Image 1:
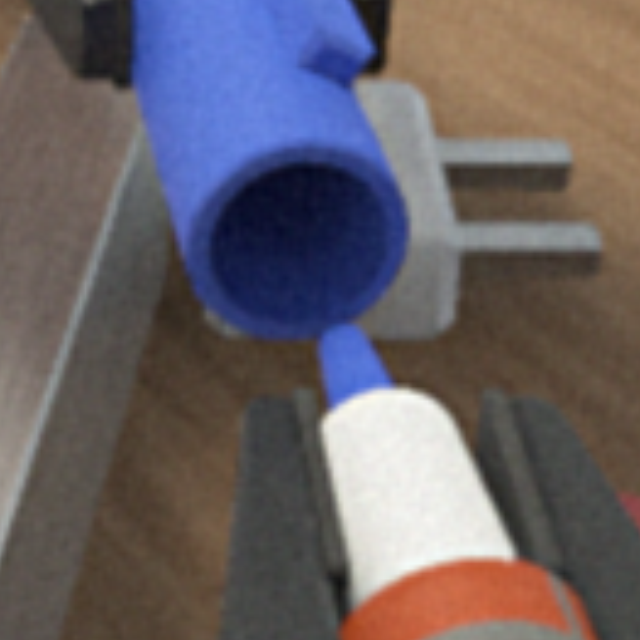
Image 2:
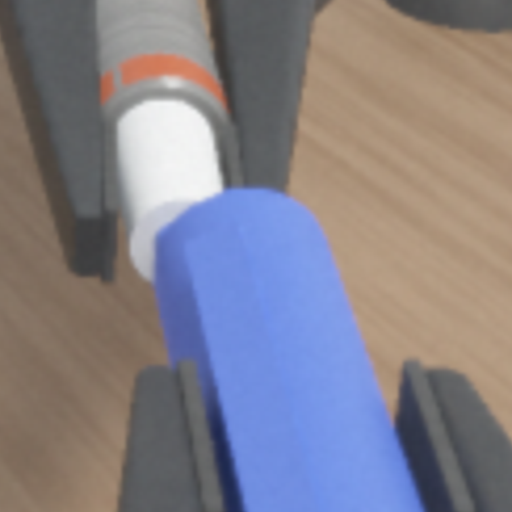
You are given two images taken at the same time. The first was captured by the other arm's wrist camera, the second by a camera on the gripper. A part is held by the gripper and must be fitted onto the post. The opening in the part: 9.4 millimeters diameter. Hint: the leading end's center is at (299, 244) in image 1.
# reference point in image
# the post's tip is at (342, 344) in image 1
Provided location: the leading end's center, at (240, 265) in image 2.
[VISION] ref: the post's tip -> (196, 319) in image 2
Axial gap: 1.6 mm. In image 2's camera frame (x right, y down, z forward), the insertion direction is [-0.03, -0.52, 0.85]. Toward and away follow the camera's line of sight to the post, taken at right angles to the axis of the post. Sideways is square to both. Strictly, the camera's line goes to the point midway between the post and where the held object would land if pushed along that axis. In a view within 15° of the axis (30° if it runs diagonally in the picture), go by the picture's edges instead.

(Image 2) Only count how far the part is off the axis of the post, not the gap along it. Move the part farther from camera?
Yes

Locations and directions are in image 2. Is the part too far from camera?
No

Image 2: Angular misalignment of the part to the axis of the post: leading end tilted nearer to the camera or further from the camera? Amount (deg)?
0 deg

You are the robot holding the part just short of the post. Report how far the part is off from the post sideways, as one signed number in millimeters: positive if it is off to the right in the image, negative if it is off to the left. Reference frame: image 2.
+3.6 mm

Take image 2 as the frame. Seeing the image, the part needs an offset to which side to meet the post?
The left

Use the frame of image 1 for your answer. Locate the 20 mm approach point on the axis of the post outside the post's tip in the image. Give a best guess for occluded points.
(279, 171)

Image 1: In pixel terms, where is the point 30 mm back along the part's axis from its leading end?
(210, 12)

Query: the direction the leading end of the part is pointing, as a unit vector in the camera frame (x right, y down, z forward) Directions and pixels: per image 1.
[0.07, 0.55, -0.83]

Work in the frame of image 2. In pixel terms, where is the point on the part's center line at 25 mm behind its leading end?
(300, 481)

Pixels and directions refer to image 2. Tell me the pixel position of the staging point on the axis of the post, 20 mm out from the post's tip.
(232, 488)

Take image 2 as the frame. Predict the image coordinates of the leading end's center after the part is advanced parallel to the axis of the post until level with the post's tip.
(237, 253)

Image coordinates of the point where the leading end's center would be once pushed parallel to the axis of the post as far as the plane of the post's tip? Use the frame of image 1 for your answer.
(304, 259)
